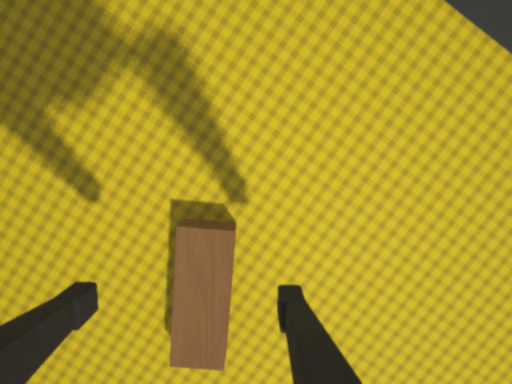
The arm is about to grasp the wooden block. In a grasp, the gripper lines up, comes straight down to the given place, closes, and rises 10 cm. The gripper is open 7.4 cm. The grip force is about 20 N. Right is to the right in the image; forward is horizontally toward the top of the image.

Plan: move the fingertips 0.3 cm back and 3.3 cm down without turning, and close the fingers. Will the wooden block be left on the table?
Yes

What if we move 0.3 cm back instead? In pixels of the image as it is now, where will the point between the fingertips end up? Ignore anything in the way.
[188, 305]

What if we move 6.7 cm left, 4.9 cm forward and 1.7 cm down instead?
[43, 176]
